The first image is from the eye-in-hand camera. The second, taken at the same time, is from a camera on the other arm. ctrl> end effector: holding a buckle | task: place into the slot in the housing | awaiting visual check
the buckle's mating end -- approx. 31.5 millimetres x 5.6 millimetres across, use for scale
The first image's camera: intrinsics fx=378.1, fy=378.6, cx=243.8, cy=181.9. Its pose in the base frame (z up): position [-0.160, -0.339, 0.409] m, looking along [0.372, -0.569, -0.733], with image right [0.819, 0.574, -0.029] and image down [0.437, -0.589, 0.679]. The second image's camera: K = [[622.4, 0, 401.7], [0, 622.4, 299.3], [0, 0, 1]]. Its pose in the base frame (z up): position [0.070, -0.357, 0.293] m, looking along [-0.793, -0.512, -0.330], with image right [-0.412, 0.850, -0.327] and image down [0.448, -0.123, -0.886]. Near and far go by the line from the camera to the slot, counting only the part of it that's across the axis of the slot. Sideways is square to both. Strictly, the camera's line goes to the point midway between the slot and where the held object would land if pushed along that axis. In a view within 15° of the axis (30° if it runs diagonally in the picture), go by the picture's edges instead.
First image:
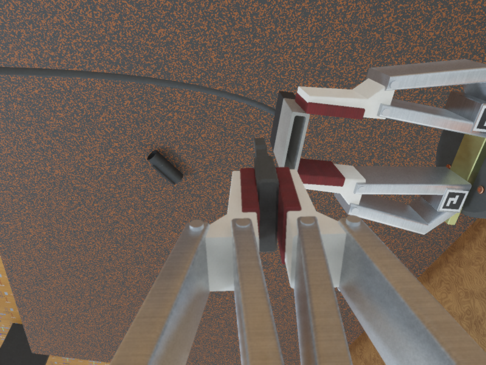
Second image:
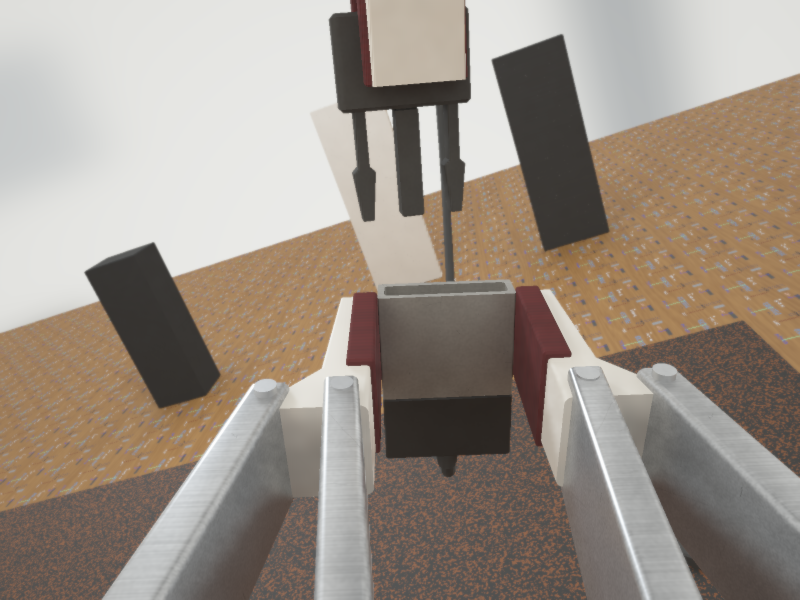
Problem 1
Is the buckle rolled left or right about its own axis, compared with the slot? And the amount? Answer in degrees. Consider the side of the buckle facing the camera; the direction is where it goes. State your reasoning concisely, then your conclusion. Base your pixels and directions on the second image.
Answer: Across its leading end, its midline runs from [362, 219] to [459, 208]
Matched to the slot, that would run from [362, 217] to [461, 210]
So it's rolled about 9° right
Answer: 9 deg right
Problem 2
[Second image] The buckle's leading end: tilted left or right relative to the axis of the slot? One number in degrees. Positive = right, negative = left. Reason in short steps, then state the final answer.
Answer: Leading end at [411, 214]
30 mm back along its center line: [404, 104]
If it were straight, that would be at [408, 104]
The difference has a component of 4.1 px left
At about 3.74 px/mm, that's 4.1 / 3.74 = 1.1 mm
Its rear end leans asin(1.1 / 30) = 2° that way, so its leading end points right
Answer: 2
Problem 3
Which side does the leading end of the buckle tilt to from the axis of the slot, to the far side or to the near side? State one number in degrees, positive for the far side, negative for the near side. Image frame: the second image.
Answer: -1
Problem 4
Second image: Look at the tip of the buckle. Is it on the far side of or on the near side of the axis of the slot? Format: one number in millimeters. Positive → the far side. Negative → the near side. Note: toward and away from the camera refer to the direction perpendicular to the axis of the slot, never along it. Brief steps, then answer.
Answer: The second image: leading end at [411, 214], slot at [445, 288]
The first image: leading end at [259, 163], slot at [294, 143]
Let g be the gap along the axis, d the offset away from the second image's camera, and s the offset to the right in the second image
s ≈ -8.8 mm
In the second image it looks 21.4 mm out along the axis: 0.93 g + 0.38 d + 0.01 s = 21.4
In the first image it looks -21.1 mm across the axis (right is positive): -0.77 d + 0.64 s = -21.1
Solving: g = 14.9 mm, d = 20.1 mm
Answer: 20.1
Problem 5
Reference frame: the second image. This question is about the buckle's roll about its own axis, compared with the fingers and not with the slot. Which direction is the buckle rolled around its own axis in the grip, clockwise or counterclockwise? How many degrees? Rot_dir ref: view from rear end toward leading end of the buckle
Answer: 0 deg
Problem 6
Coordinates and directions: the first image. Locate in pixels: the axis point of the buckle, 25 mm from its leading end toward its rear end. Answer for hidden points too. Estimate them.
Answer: [262, 185]
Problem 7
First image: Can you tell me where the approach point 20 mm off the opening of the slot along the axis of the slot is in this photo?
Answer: [301, 157]
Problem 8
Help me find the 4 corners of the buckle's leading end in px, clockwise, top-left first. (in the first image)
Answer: [253, 138], [264, 137], [264, 186], [253, 186]
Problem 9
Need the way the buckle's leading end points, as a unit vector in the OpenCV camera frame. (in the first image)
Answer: [-0.03, -0.47, 0.88]
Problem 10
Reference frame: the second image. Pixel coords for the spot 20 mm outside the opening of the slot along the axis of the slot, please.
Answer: [444, 215]
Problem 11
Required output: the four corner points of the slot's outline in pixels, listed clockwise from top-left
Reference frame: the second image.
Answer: [384, 286], [504, 281], [508, 290], [384, 295]
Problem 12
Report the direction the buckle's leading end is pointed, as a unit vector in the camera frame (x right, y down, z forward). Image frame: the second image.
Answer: [0.07, 0.93, 0.36]
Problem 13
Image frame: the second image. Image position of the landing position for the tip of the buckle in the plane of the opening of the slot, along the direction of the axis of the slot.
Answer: [413, 263]
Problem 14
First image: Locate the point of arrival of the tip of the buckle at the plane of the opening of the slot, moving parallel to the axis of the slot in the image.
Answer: [256, 152]
